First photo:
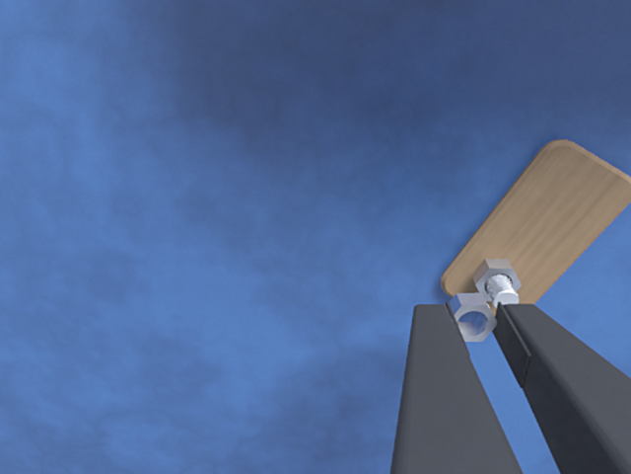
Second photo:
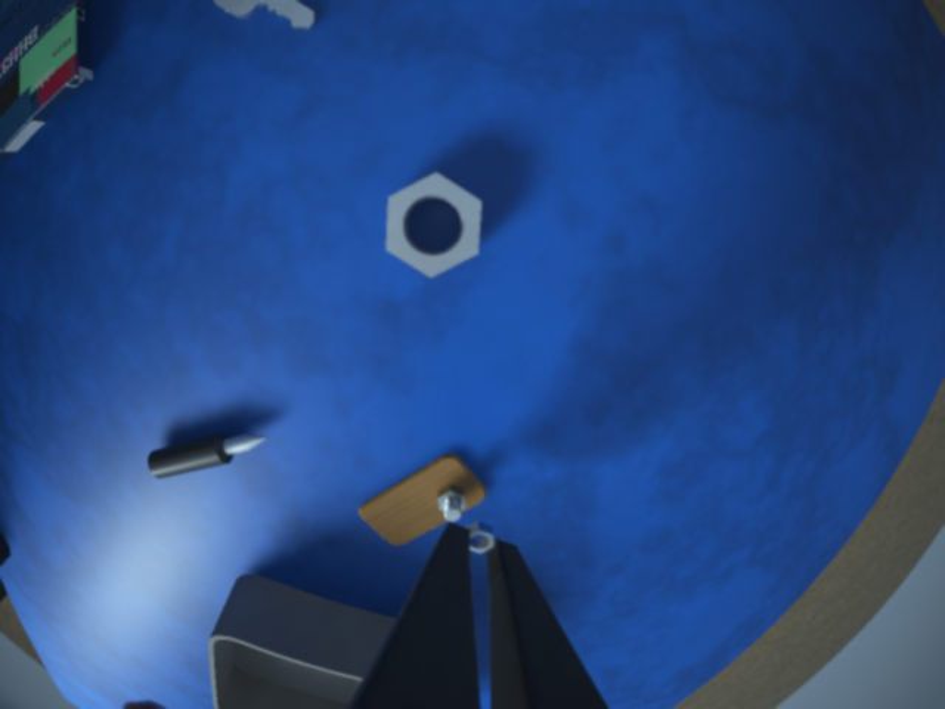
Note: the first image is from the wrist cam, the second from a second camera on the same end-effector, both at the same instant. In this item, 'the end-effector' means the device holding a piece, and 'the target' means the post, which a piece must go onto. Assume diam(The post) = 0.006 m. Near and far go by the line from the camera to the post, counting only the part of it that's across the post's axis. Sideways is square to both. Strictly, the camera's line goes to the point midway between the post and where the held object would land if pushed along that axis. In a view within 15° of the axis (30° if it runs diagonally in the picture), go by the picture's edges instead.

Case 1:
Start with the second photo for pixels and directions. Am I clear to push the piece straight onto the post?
No. Tilt the piece's back end 3° to the right, pivoting on its leading end. Move the piece 0.86 cm to the left and 0.53 cm nearer to the camera. Then slide it straight on.
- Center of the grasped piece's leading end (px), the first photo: (466, 310)
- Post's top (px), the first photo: (506, 301)
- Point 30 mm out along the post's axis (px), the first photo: (552, 397)
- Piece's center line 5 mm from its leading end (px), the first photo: (472, 323)
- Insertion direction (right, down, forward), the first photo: [0.08, -0.45, 0.89]
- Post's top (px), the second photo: (452, 515)
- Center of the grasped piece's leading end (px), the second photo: (478, 532)
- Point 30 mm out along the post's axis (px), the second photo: (456, 577)
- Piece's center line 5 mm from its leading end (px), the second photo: (479, 541)
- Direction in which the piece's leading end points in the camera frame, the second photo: [-0.01, -0.30, 0.95]
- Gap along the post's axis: 0.45 cm
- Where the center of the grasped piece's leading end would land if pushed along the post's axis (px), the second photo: (477, 524)
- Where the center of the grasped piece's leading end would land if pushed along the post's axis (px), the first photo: (462, 299)
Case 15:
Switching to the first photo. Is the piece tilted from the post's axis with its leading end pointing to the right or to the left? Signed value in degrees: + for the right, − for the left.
-3
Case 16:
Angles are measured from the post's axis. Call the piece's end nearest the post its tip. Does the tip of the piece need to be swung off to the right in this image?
Yes.
